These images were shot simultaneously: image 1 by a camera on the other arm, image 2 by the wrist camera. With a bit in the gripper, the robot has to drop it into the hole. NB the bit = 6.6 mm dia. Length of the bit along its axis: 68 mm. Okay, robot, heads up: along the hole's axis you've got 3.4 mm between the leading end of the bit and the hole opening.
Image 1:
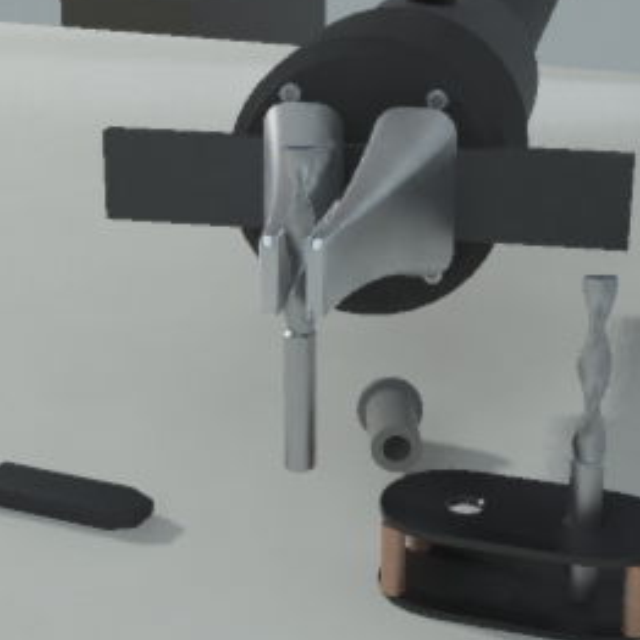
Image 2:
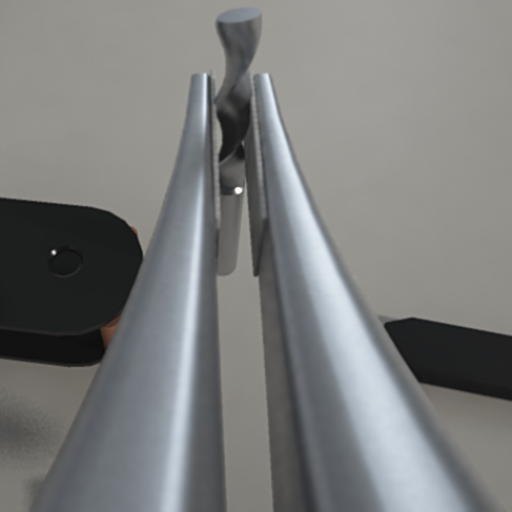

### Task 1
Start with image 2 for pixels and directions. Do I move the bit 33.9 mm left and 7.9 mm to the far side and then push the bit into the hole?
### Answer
Yes. It's already straight, so go ahead.
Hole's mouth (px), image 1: (465, 504)
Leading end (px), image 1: (300, 467)
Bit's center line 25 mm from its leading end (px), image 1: (299, 355)
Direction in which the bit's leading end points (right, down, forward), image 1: [0.00, 0.93, 0.36]
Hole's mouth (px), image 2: (65, 260)
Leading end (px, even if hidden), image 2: (221, 264)
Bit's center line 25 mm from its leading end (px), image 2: (226, 196)
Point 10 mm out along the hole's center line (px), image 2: (58, 236)
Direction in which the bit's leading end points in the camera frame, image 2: [0.00, 0.68, 0.73]
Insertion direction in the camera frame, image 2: [0.00, 0.68, 0.73]
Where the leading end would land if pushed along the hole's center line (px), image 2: (220, 271)
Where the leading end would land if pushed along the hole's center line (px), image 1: (300, 482)
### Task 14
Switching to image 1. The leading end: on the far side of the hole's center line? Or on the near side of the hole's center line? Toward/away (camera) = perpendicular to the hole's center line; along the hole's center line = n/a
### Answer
Far side
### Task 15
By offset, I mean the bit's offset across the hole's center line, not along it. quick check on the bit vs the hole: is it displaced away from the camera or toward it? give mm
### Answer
away from the camera, 8.6 mm
